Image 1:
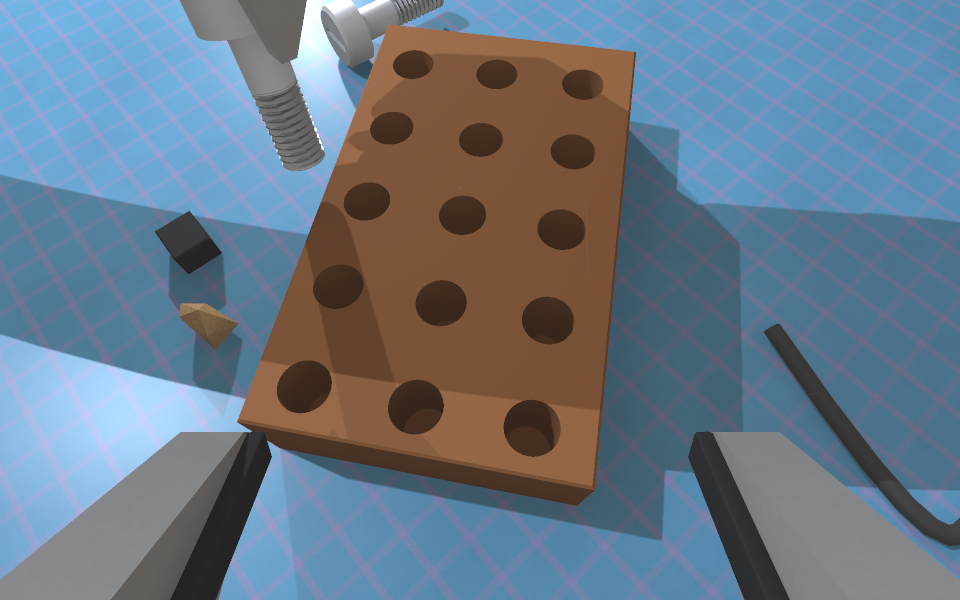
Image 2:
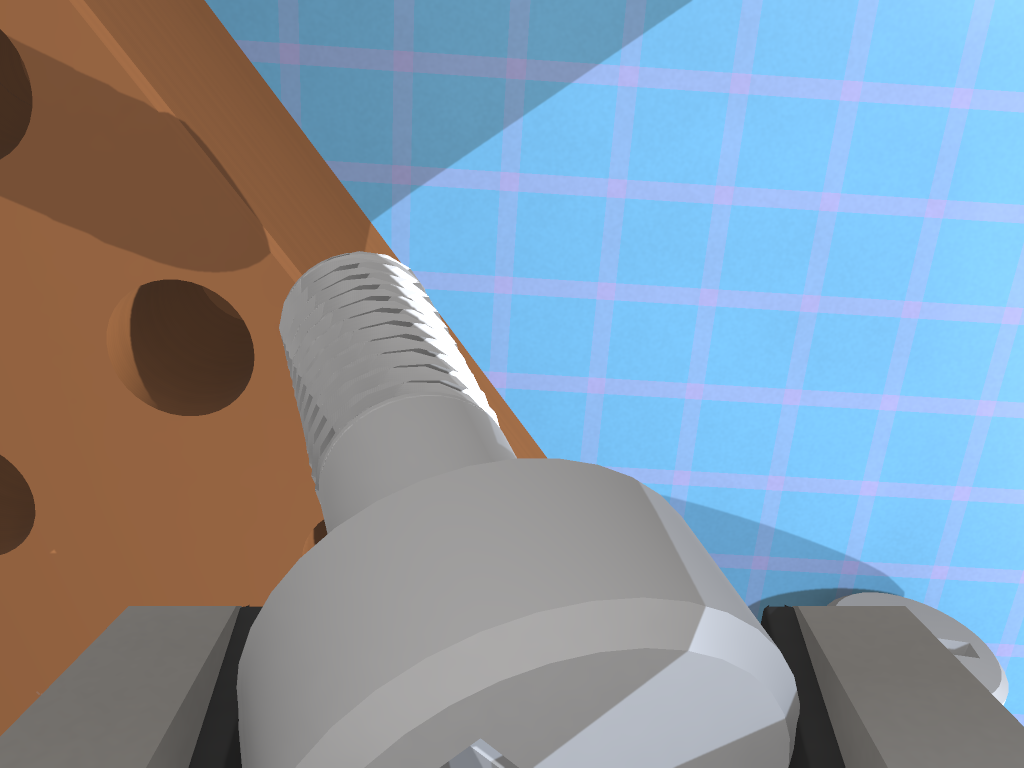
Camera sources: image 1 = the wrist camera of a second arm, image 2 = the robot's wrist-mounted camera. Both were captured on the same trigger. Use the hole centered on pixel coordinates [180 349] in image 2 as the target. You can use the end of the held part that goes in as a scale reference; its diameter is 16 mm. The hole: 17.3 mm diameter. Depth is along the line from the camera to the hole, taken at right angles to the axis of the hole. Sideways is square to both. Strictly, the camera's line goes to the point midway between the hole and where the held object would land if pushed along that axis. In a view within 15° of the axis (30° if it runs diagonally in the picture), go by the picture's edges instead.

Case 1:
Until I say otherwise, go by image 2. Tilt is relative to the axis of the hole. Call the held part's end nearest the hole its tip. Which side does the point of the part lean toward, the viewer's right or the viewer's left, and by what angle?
The viewer's left, 18°

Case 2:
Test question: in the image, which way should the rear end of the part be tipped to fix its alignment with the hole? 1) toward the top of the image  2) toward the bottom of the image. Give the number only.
1

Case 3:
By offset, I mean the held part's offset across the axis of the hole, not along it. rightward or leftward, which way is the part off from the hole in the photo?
rightward

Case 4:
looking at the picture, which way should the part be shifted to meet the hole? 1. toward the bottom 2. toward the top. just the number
1

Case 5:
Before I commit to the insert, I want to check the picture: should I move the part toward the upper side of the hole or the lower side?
Move it toward the lower side in the picture.
